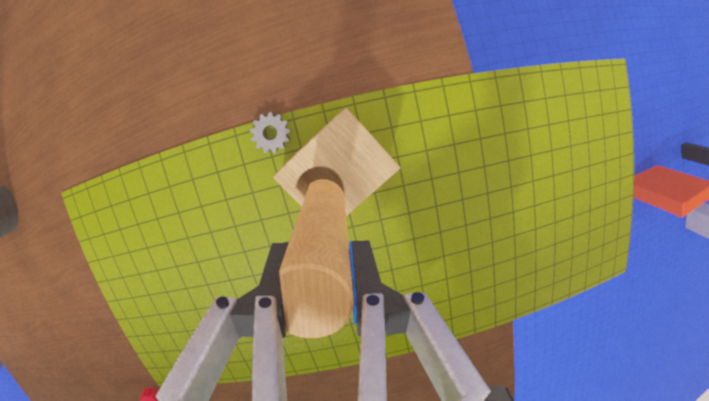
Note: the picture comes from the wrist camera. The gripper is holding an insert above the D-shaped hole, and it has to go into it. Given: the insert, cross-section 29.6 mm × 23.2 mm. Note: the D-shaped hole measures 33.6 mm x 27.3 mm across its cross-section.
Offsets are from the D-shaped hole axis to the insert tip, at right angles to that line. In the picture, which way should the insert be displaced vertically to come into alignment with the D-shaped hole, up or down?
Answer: Up
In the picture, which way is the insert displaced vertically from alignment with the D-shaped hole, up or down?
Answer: Down
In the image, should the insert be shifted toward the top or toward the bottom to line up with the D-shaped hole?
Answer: Toward the top
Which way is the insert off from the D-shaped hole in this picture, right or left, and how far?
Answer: Right, 2.6 mm
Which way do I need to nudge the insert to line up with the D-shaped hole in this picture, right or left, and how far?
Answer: Left, 2.6 mm
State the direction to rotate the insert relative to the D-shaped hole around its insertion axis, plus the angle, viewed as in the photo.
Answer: counterclockwise, 42°
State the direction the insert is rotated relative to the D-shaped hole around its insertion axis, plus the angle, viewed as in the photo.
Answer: clockwise, 42°
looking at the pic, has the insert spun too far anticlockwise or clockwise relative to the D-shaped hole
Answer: clockwise
